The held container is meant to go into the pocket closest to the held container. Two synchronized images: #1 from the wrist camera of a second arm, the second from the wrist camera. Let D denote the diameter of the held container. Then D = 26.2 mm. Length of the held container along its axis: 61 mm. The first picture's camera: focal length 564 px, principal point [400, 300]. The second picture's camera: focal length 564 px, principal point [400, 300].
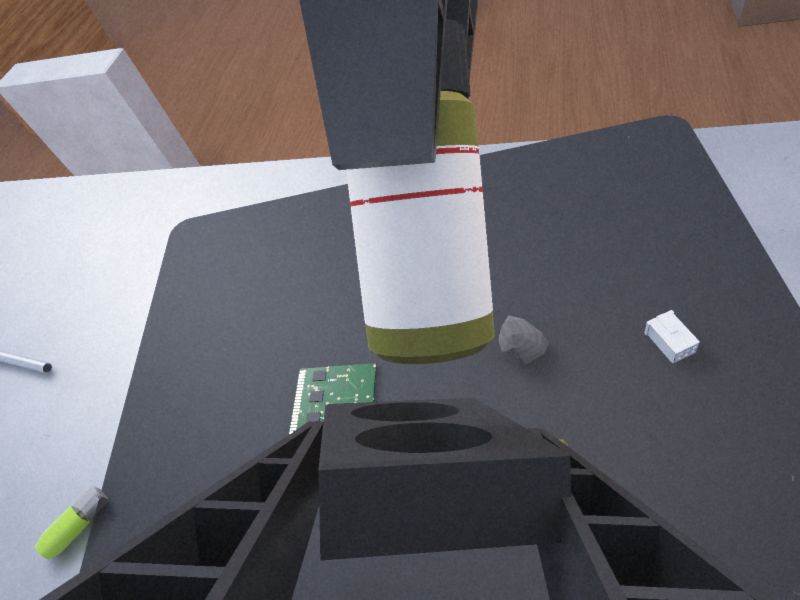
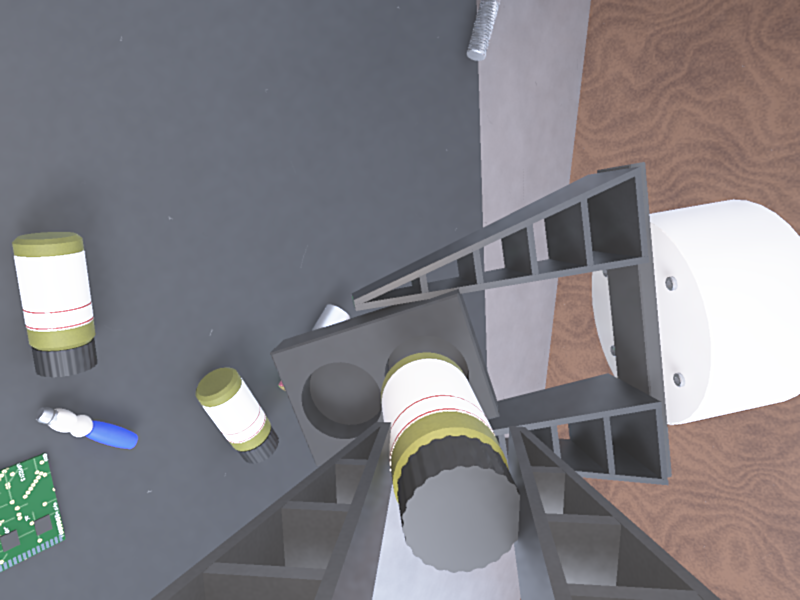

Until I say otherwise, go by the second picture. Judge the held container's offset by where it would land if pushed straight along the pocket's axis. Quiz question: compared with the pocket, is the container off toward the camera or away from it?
Toward it
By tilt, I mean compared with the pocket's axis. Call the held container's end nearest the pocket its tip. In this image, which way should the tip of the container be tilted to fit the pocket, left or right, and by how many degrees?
Right, 11 degrees
